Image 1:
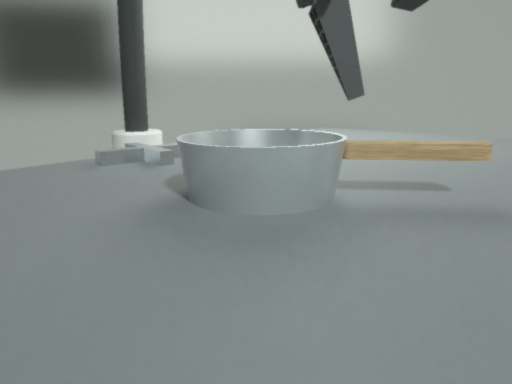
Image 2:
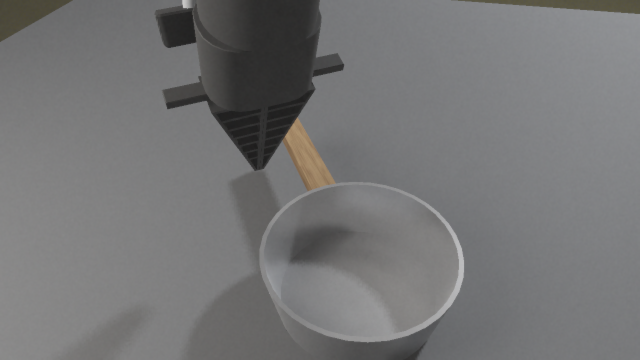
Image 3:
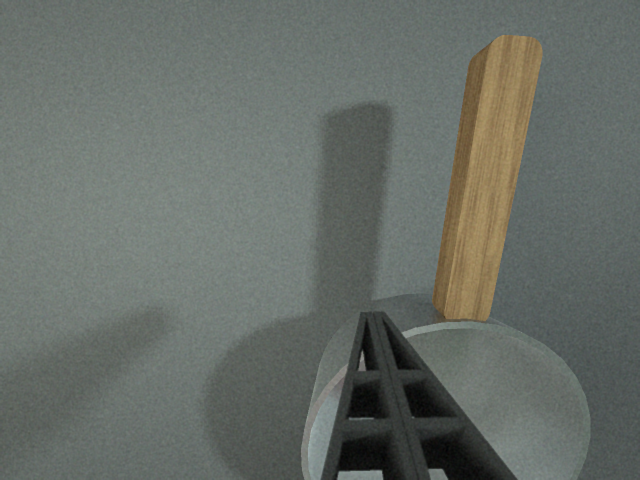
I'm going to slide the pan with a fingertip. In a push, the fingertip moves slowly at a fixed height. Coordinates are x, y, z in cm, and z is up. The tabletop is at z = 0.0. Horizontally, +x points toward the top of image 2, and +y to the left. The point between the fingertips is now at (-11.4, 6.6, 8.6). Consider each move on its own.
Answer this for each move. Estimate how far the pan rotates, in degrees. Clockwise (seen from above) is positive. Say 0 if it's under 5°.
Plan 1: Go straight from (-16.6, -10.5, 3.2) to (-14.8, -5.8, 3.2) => -14
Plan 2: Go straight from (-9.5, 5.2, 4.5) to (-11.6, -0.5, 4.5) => 17
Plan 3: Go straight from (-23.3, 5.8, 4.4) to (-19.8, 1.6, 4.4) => 0
